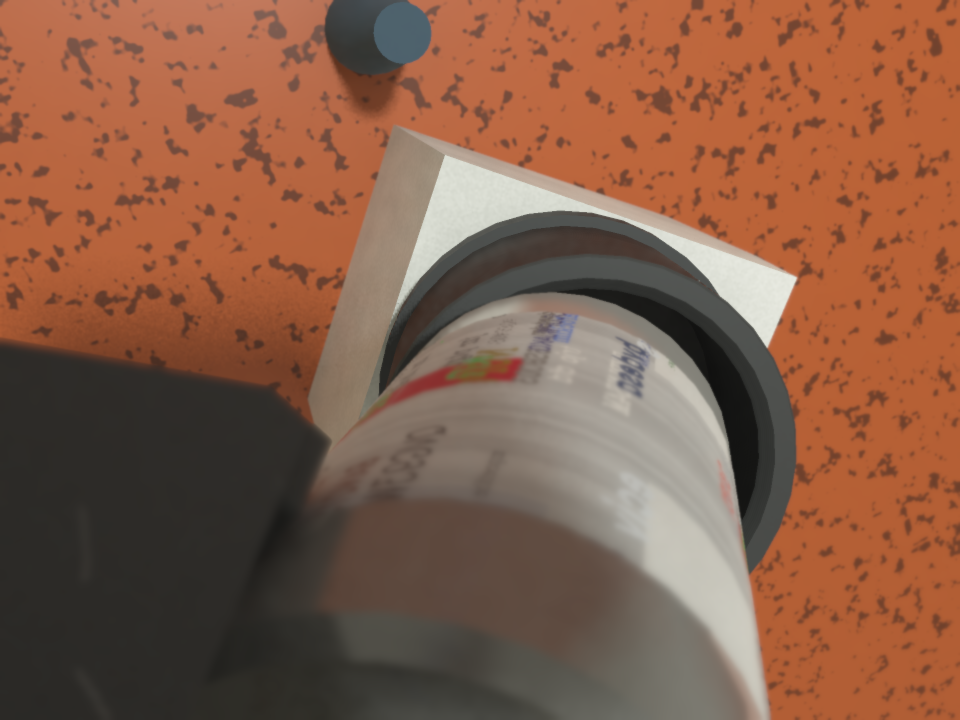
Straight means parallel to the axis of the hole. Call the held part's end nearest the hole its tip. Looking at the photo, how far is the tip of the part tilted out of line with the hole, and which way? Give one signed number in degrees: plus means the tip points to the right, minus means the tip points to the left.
11°
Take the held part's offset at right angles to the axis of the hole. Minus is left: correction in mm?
4.1 mm
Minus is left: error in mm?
-4.1 mm
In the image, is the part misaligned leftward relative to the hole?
Yes
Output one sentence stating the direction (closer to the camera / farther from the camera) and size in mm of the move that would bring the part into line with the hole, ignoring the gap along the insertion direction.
Move it 5.4 mm farther from the camera.
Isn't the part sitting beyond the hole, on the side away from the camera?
No
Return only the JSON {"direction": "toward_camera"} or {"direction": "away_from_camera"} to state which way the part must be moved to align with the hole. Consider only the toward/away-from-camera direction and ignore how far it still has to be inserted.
{"direction": "away_from_camera"}
